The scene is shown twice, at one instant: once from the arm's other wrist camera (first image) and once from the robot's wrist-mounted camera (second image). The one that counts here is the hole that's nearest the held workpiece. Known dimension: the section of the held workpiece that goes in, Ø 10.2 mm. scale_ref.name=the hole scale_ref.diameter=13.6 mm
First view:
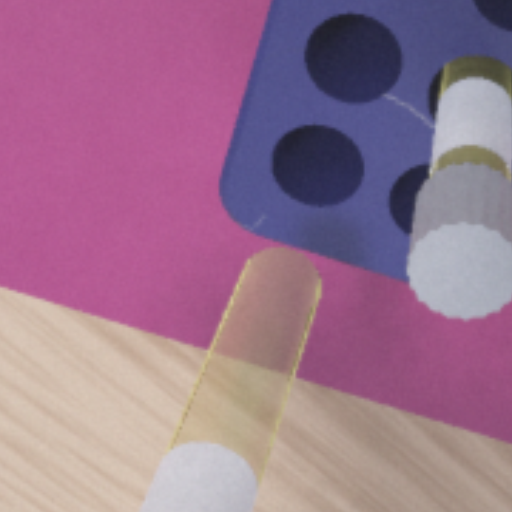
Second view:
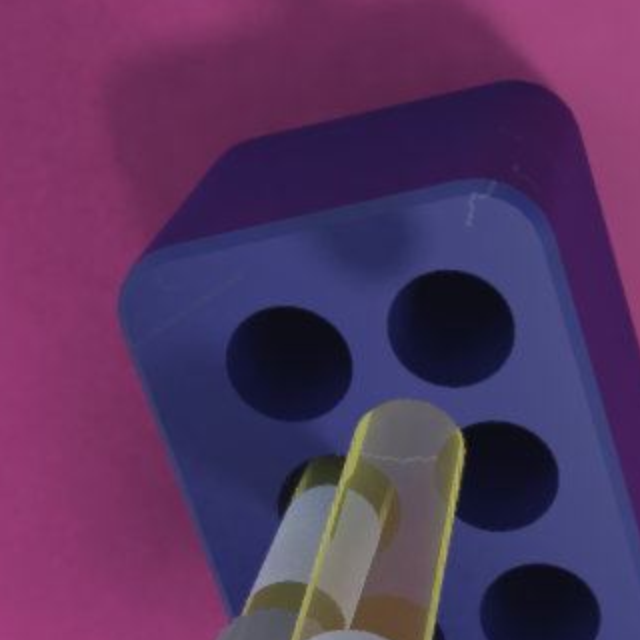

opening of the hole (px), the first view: (317, 166)
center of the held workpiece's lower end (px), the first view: (283, 278)
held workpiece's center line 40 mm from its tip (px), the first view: (204, 490)
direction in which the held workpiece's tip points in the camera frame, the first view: [0.12, -0.47, 0.87]
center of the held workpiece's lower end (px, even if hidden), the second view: (409, 444)
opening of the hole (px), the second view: (451, 329)
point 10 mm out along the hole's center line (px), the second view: (437, 369)
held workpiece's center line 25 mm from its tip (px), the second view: (374, 590)
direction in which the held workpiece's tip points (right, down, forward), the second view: [-0.03, -0.34, 0.94]
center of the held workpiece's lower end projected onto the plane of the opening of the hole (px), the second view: (451, 321)
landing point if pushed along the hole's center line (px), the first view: (313, 170)
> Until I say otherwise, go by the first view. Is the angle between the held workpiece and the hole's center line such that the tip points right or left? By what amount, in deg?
right, 3 degrees
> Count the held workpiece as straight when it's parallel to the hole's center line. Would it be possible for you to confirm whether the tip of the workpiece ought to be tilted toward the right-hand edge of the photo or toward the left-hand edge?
It ought to be tilted toward the left-hand edge.
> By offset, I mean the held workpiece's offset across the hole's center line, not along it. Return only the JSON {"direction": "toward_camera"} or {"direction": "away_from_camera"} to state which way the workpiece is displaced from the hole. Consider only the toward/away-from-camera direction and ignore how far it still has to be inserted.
{"direction": "away_from_camera"}
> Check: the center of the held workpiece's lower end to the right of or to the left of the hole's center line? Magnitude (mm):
left, 0.4 mm
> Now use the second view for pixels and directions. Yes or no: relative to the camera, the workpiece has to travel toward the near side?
No
